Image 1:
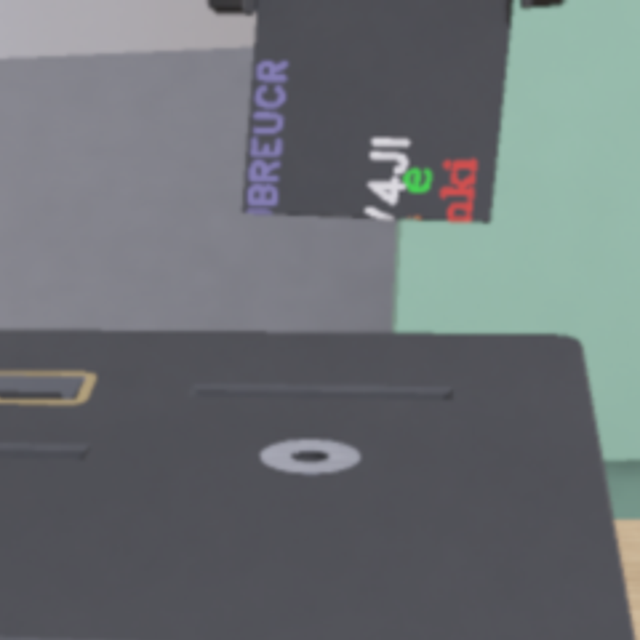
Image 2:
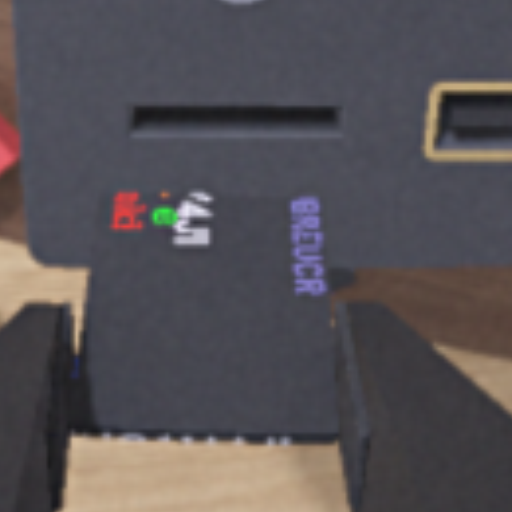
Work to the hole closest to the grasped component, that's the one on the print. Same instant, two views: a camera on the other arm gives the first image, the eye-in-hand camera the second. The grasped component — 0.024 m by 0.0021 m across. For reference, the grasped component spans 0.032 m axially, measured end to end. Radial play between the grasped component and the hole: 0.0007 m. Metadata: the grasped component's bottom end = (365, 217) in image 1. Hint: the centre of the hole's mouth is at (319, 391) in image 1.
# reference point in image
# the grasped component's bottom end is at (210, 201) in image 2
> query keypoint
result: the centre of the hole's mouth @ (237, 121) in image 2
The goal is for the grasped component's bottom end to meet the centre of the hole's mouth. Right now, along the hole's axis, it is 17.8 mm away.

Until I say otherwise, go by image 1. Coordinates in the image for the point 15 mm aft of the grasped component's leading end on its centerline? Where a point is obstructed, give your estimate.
(378, 60)
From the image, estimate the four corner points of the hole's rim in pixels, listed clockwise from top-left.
(196, 384), (447, 388), (448, 398), (193, 395)
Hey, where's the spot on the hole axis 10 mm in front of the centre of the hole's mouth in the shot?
(323, 295)
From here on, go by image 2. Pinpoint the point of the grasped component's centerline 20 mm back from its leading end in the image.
(206, 338)
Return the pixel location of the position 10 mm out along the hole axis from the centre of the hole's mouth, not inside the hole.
(241, 162)
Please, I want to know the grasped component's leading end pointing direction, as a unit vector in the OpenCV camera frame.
[0.05, -0.58, 0.81]
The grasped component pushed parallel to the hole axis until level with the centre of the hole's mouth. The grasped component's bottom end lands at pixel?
(206, 123)
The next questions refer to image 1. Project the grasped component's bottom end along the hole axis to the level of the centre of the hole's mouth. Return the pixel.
(358, 391)
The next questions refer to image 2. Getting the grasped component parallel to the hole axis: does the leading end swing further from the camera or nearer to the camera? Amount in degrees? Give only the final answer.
further, 9°
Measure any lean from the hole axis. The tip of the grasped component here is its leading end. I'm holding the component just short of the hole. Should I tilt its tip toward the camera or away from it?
Away from the camera.
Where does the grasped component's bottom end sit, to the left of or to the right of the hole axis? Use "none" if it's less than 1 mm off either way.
left
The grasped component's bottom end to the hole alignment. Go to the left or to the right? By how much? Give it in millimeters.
right, 4 mm
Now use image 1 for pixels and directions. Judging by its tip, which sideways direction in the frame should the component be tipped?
Right
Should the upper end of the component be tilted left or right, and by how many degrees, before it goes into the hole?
Left, 3 degrees
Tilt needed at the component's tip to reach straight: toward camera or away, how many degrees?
Away, 9°
